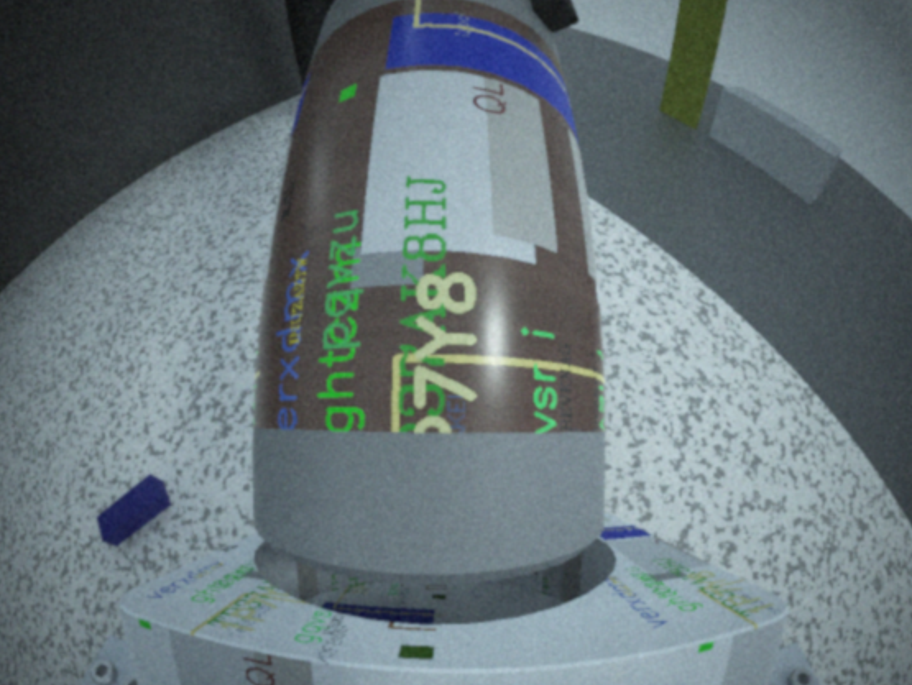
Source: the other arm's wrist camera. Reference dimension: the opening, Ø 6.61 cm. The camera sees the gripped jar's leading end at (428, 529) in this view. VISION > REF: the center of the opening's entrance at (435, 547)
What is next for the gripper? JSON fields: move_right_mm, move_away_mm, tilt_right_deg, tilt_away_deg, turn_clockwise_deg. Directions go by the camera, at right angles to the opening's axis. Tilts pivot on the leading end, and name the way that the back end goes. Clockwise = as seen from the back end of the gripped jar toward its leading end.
{"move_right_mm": 1.2, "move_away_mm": 1.3, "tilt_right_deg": 0, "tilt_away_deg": 0, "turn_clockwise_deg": 0}
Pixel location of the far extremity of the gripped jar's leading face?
(429, 502)
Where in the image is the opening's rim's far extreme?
(434, 514)
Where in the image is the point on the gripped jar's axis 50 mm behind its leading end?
(431, 265)
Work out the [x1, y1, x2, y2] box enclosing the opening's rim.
[254, 514, 616, 624]
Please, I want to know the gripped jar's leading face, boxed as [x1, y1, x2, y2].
[266, 502, 589, 584]
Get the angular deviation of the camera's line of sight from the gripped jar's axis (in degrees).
77°
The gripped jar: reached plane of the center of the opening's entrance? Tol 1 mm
No
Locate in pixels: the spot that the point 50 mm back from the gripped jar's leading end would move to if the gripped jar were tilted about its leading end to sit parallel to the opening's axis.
(431, 265)
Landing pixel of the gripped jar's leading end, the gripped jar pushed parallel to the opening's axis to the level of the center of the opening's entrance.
(428, 549)
